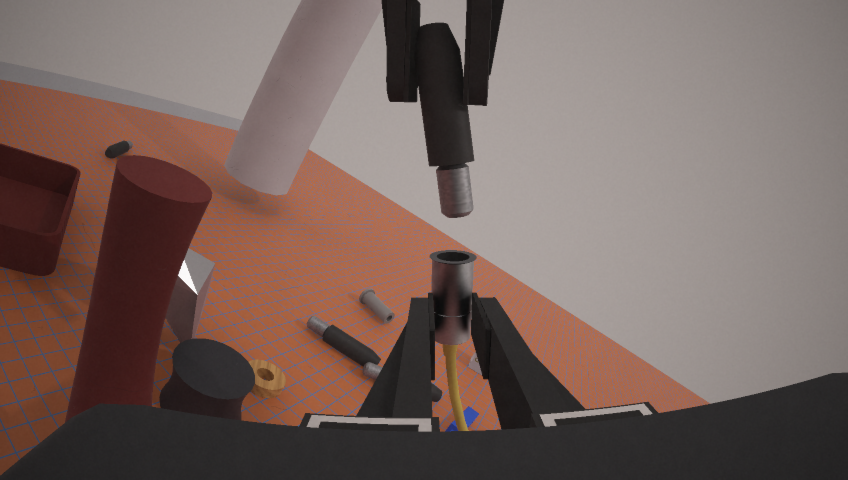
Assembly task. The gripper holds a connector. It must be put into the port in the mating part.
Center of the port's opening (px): [453, 256]
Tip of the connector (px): [458, 215]
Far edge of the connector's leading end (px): [458, 213]
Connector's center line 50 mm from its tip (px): [433, 28]
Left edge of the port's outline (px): [436, 256]
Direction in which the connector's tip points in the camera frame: [0.13, 0.96, 0.23]
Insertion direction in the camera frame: [-0.01, 0.97, 0.25]
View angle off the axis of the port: 73.3°
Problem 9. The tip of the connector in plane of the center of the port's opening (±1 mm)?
No
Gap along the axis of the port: 11 mm
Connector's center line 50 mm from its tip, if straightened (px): [461, 26]
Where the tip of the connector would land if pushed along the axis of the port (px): [456, 255]
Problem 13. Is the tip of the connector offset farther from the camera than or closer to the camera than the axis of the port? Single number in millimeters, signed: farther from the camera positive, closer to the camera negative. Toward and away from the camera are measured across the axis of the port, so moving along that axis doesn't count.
1
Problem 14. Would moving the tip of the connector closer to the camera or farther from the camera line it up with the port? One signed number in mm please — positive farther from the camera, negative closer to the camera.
-1
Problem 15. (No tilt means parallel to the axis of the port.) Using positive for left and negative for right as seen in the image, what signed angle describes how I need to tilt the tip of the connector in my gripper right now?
8.2°
